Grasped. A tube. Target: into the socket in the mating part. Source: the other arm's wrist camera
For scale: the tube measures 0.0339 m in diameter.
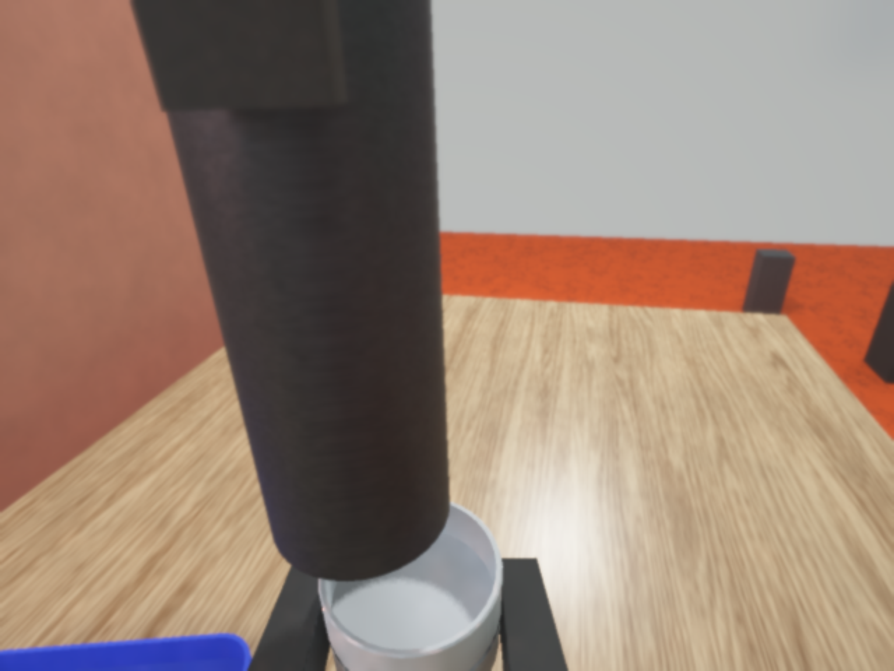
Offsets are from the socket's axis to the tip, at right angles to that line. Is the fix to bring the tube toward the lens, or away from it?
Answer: Toward the lens, 3.8 mm.

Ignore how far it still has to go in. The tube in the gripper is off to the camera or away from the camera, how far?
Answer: Away from the camera, 3.8 mm.

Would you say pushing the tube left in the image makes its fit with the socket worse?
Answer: Yes

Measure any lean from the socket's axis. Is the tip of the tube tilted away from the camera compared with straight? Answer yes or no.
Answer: no

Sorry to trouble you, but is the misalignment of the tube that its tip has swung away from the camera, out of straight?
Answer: No
